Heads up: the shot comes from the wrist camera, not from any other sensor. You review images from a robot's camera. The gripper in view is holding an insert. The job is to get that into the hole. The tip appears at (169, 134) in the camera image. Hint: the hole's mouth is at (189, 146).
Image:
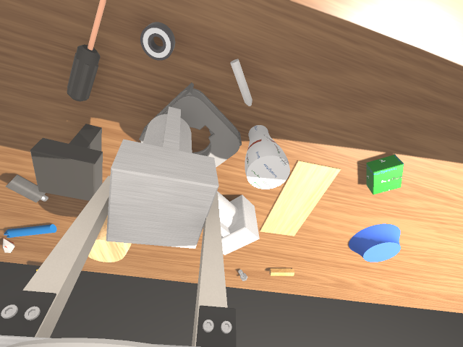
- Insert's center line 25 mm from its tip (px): (167, 148)
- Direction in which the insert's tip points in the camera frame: [-0.15, -0.59, 0.79]
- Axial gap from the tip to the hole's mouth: 10.8 mm
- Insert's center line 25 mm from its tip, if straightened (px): (165, 149)
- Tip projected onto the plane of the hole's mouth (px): (171, 128)

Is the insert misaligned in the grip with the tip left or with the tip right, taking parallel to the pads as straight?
Left

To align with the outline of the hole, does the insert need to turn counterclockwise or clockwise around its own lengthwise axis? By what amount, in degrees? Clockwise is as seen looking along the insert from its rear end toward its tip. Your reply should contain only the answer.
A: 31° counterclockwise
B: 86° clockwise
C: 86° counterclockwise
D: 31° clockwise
D

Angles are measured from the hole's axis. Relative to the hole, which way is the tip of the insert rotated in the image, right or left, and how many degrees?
Left, 5 degrees

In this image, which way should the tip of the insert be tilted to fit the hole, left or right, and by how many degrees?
Right, 5 degrees

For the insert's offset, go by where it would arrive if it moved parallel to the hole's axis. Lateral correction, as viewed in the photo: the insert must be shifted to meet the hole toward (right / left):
Right

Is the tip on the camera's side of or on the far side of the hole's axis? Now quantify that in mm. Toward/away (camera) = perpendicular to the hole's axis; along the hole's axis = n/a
14.5 mm to the camera's side

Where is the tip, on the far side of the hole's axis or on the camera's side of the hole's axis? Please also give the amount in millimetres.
14.5 mm to the camera's side

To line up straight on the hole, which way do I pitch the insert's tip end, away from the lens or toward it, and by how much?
Toward the lens, 5°

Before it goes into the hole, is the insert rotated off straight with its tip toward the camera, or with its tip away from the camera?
It's rotated with its tip away from the camera.
